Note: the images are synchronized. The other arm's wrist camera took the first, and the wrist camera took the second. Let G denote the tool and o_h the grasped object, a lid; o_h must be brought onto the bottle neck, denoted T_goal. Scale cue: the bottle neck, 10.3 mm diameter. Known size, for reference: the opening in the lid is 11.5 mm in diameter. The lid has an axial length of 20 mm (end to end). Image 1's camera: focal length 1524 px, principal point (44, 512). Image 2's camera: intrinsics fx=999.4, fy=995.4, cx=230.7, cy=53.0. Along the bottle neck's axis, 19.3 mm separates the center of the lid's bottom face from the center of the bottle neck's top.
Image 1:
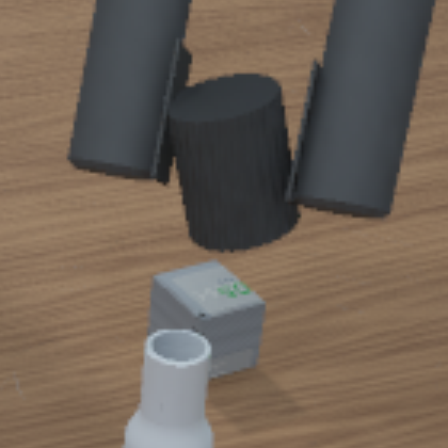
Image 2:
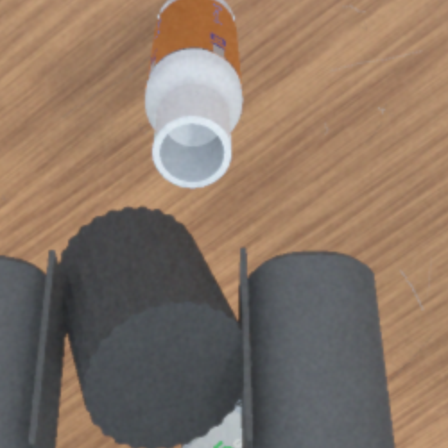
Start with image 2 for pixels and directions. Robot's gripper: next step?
Swing the lid's back end 15° to the left and 2° away from the viewer, pivoting on its leading end. Move the lid 6.4 mm to the right and 6.4 mm toward the viewer. Then push it straight on.

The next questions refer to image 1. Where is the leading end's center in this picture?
(244, 225)

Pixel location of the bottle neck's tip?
(178, 346)

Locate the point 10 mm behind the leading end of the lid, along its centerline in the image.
(233, 162)

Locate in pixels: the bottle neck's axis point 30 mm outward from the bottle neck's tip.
(196, 167)

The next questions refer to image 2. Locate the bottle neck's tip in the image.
(192, 153)

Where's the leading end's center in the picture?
(128, 271)

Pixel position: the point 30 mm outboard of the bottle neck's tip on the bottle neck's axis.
(188, 278)

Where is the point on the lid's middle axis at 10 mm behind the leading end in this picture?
(147, 320)

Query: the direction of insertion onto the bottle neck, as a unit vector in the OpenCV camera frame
[-0.02, -0.33, 0.94]

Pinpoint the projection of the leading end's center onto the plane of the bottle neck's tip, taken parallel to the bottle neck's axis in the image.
(139, 193)

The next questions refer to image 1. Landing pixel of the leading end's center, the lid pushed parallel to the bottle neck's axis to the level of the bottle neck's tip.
(230, 335)
